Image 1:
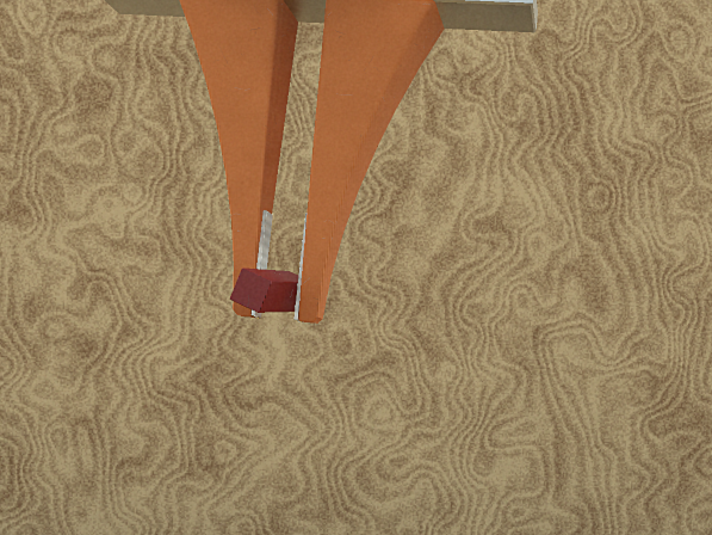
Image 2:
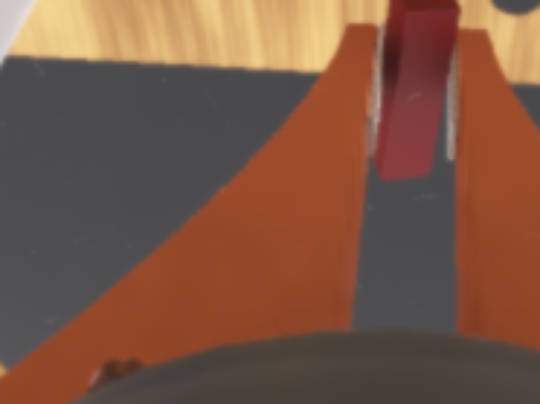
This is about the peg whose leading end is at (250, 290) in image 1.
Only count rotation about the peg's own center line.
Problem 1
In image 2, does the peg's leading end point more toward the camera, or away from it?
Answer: Away

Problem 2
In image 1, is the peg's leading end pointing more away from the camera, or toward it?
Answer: Toward

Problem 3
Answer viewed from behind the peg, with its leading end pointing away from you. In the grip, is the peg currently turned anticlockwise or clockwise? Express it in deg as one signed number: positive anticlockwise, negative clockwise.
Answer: +18.5
